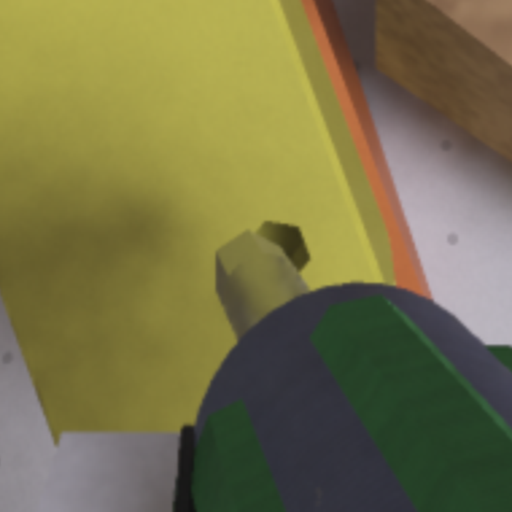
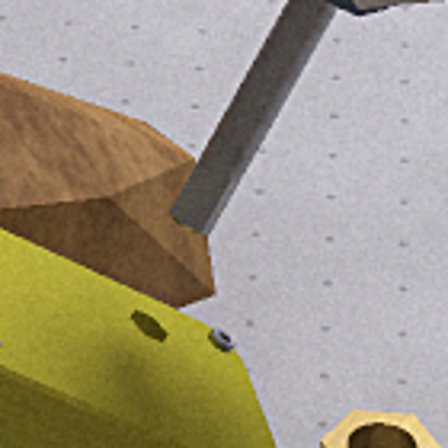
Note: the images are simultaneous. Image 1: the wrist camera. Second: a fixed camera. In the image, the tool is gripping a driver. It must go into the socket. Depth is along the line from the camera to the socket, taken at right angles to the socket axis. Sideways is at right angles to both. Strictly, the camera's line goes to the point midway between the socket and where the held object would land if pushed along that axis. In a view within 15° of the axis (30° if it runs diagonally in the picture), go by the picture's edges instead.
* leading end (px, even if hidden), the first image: (247, 267)
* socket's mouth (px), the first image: (277, 252)
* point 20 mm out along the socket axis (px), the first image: (268, 329)
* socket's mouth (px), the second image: (149, 326)
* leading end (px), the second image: (188, 225)
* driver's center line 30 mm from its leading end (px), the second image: (281, 60)
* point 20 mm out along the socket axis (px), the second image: (221, 237)
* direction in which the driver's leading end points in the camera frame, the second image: [-0.46, 0.82, 0.34]
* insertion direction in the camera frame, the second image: [-0.55, 0.66, 0.51]
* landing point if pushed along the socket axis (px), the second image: (119, 312)
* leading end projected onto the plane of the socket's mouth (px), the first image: (259, 202)
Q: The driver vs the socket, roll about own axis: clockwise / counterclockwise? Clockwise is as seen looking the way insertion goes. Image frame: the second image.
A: clockwise
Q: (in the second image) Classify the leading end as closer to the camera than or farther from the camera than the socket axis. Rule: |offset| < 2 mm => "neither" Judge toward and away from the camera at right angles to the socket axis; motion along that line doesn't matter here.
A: closer
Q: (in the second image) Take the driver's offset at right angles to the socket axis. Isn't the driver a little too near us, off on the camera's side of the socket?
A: Yes
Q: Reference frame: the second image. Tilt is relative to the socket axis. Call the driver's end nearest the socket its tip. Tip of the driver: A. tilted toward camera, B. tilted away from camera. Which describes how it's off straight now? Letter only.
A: A
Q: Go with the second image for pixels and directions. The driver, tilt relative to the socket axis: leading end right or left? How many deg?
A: right, 9 degrees
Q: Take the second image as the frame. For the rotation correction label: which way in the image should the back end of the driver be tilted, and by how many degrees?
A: Right, 9°
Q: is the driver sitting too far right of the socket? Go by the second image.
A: no
